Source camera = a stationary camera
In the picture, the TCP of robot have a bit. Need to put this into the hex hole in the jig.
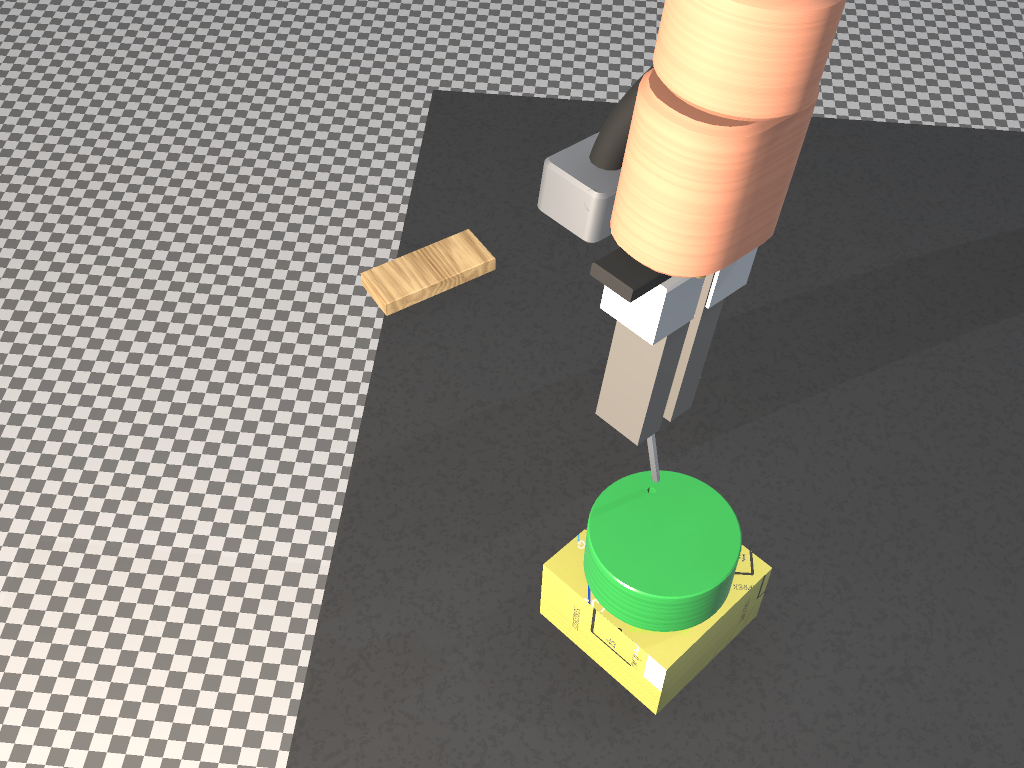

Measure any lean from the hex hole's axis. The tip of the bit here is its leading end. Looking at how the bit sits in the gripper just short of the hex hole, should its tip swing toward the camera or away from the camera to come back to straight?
Its tip should swing 11° toward the camera.
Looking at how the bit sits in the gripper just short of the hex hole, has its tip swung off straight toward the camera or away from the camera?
Its tip has swung 11° away from the camera.
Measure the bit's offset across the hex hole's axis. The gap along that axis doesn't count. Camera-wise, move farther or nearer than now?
Nearer
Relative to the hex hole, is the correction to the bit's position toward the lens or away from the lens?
Toward the lens
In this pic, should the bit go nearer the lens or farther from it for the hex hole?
Nearer
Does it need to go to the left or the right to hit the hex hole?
left
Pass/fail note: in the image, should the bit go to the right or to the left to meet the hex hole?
To the left
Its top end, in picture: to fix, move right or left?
right
